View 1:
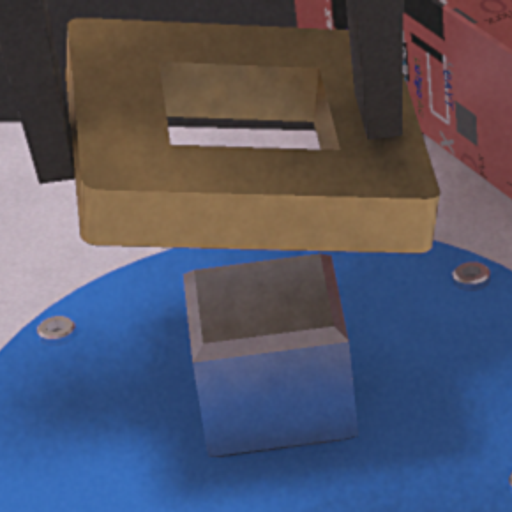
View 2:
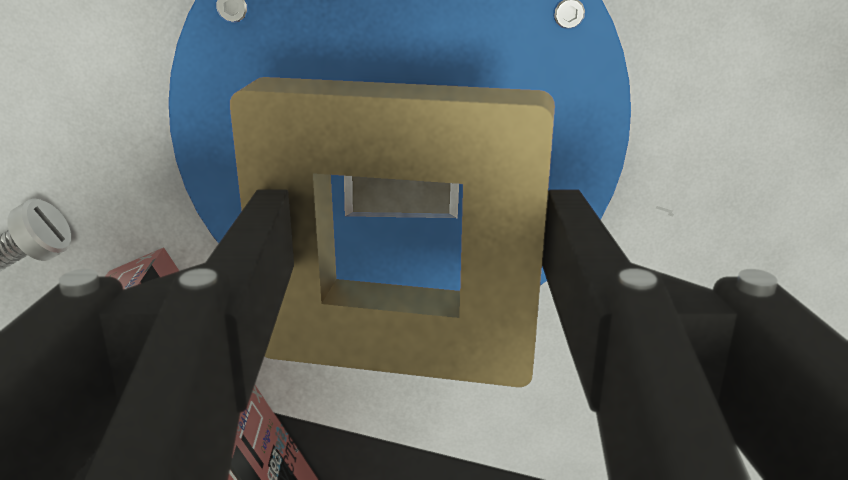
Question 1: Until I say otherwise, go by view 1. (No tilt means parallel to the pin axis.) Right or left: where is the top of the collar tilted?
right
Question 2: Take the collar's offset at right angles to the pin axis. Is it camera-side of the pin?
No.
